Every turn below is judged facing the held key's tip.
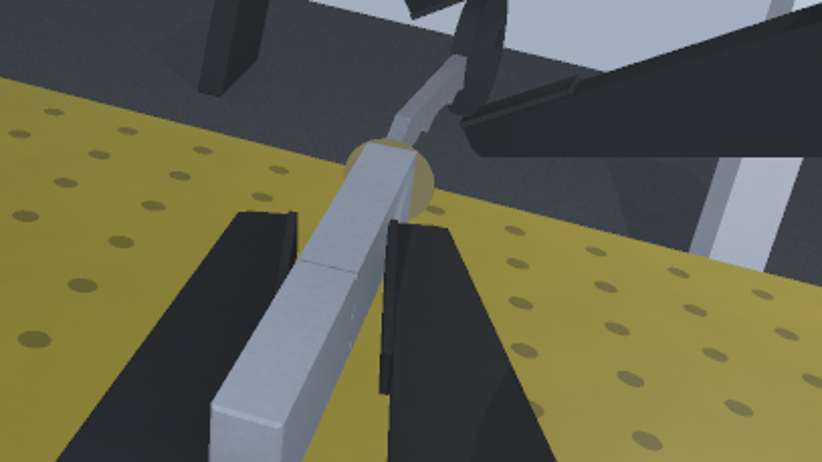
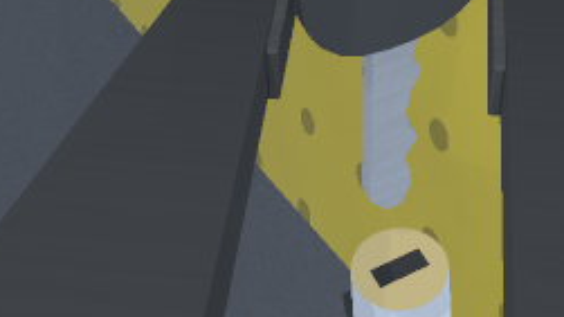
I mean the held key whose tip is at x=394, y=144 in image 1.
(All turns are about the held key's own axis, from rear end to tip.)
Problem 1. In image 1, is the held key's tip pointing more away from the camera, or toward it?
toward

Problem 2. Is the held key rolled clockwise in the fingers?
yes
